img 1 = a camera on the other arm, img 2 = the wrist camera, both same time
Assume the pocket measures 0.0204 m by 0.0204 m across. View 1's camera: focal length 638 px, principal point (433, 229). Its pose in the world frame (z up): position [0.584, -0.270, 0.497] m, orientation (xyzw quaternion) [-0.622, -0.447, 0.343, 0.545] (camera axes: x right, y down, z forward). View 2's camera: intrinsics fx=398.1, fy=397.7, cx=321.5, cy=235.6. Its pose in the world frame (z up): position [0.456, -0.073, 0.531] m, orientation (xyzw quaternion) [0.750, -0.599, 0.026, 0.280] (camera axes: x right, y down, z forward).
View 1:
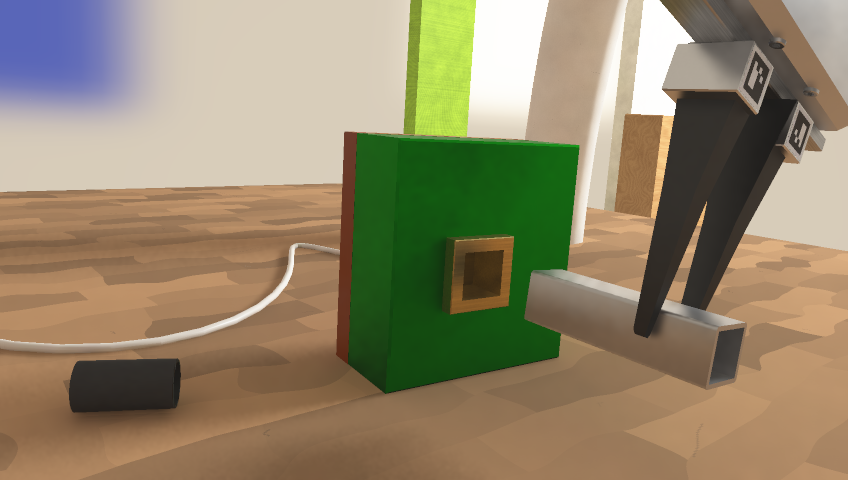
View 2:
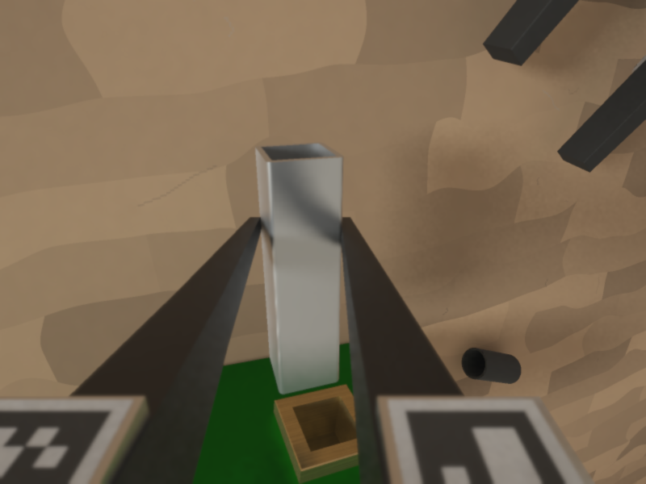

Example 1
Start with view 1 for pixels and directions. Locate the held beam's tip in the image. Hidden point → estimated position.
(544, 294)
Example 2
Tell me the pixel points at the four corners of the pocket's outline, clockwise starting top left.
(465, 252), (503, 249), (500, 295), (462, 300)
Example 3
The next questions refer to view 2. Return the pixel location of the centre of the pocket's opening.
(326, 421)
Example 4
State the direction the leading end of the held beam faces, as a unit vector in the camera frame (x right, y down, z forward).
[0.00, 0.91, 0.41]
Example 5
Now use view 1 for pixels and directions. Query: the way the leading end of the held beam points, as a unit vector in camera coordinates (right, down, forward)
[-0.63, -0.18, 0.76]
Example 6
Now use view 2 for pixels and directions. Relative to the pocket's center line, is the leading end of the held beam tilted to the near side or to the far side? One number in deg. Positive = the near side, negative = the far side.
-2
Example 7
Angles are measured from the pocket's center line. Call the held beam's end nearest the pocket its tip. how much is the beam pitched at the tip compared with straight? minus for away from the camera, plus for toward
-2°
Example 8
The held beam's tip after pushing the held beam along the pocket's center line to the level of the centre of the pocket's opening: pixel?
(297, 423)
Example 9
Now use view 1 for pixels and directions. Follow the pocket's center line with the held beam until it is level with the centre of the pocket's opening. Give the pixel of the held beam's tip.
(502, 278)
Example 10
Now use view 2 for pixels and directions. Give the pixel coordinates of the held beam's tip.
(302, 366)
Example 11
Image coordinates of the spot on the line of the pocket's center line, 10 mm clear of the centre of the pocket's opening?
(329, 401)
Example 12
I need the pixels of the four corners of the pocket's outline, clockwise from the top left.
(292, 407), (340, 395), (363, 436), (310, 451)
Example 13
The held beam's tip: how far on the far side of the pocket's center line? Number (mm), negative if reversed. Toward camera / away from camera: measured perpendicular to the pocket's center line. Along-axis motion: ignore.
-2.5
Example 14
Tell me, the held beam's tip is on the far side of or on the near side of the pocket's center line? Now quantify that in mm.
near side, 2.5 mm
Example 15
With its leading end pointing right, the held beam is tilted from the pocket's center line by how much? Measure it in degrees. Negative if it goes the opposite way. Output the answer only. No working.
5
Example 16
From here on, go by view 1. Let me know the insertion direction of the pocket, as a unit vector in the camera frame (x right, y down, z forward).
[-0.55, -0.18, 0.82]
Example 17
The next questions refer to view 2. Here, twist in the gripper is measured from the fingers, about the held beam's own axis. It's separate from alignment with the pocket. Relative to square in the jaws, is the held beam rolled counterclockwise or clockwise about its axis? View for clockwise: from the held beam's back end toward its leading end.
counterclockwise
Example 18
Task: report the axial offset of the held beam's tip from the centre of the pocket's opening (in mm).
26.3 mm
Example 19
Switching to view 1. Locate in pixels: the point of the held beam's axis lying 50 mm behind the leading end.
(656, 331)
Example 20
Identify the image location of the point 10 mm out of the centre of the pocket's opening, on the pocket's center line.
(498, 280)
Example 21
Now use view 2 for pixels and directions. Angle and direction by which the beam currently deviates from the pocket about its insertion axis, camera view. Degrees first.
5° clockwise
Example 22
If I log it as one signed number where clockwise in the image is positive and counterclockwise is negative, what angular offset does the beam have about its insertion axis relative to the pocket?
5°
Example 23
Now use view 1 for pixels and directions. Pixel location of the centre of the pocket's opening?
(483, 275)
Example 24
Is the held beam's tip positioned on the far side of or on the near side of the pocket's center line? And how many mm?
far side, 11.0 mm
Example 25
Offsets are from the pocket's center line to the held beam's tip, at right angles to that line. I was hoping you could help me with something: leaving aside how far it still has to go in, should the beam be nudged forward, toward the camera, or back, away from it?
forward
